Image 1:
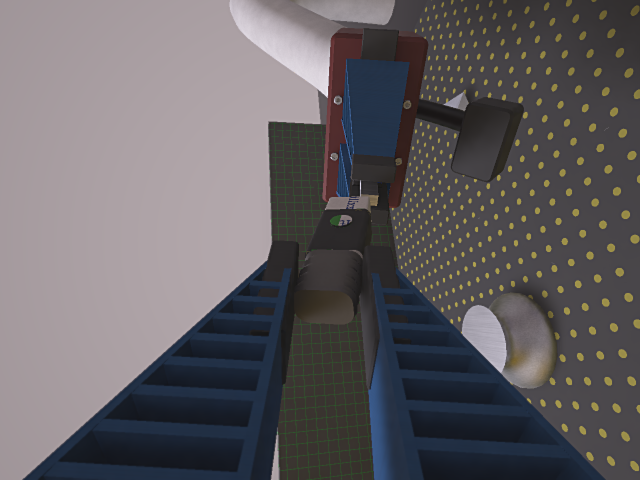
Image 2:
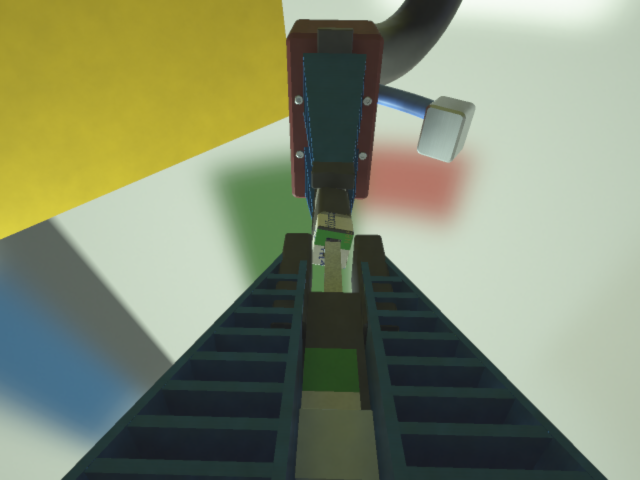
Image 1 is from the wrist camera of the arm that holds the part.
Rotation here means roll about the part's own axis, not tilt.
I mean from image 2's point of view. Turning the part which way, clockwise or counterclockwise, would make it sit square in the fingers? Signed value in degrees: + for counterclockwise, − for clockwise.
9.5
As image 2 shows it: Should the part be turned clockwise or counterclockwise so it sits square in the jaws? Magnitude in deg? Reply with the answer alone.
counterclockwise, 9.5°
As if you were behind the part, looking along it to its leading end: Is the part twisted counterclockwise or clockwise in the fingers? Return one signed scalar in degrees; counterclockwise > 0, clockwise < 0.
9.5
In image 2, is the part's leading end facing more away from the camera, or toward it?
toward
